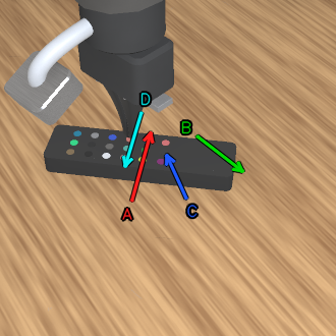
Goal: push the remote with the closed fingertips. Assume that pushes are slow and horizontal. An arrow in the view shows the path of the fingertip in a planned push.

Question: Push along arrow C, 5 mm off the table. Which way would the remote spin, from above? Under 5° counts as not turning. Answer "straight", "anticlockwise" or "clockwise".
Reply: anticlockwise
